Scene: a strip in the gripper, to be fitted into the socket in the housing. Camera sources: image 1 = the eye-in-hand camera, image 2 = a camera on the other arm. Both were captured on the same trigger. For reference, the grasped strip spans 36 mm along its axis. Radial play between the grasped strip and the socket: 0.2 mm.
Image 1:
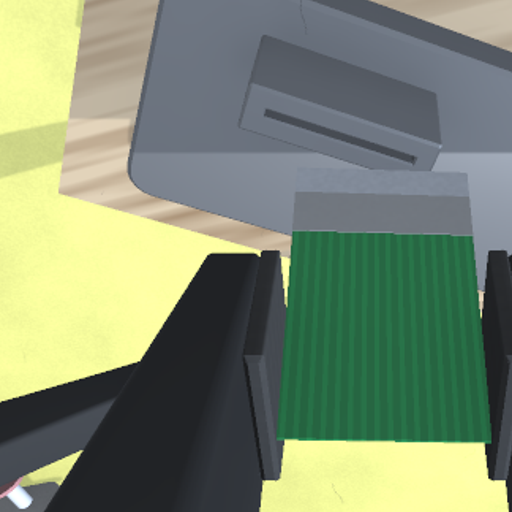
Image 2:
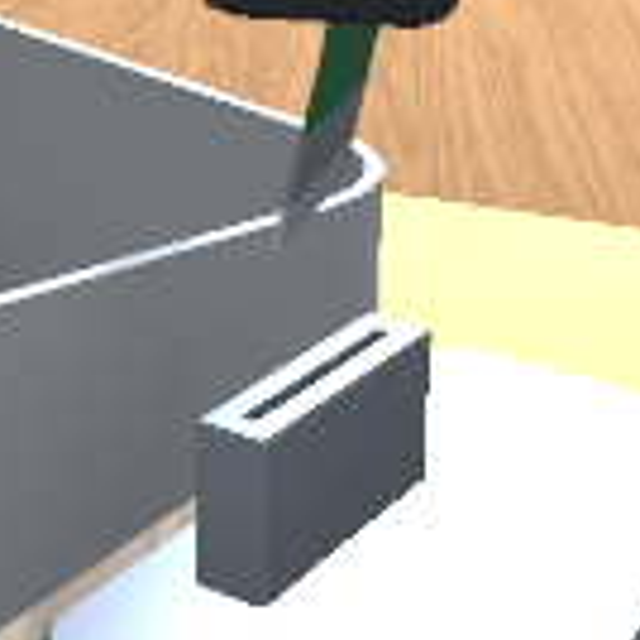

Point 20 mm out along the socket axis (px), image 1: (334, 226)
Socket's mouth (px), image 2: (320, 372)

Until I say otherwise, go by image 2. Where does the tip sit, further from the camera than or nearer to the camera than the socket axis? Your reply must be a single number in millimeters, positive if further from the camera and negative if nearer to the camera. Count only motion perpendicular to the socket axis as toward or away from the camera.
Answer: 6.0
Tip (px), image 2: (309, 212)

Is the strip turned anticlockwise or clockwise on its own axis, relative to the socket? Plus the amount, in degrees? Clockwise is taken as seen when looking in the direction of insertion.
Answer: Anticlockwise, 17 degrees

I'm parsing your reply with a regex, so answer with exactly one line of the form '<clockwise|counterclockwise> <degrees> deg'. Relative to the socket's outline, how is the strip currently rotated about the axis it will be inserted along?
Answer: counterclockwise 17 deg
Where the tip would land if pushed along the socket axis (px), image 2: (306, 342)
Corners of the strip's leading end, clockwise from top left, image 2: (335, 177), (342, 179), (279, 252), (271, 250)

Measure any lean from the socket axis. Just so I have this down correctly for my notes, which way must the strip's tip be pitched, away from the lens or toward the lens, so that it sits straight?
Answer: Toward

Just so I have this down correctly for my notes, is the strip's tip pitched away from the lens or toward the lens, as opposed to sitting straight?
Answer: Away
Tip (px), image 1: (382, 171)
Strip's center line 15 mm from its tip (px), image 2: (350, 46)
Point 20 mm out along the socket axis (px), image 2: (325, 146)

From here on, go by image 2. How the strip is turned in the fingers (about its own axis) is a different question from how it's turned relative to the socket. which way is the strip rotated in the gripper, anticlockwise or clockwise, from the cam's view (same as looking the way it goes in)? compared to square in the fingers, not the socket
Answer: clockwise

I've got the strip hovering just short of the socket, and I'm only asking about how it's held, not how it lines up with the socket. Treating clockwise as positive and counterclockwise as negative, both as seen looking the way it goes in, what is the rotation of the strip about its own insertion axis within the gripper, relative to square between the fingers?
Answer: 3°

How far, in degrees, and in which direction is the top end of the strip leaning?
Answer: 12° to the right

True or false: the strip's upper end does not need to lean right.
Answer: true
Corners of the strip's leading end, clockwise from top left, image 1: (299, 167), (465, 172), (464, 176), (299, 171)
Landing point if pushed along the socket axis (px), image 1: (382, 121)
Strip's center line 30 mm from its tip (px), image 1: (384, 385)
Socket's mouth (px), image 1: (340, 137)
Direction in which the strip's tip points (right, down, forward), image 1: [-0.01, -0.80, 0.60]
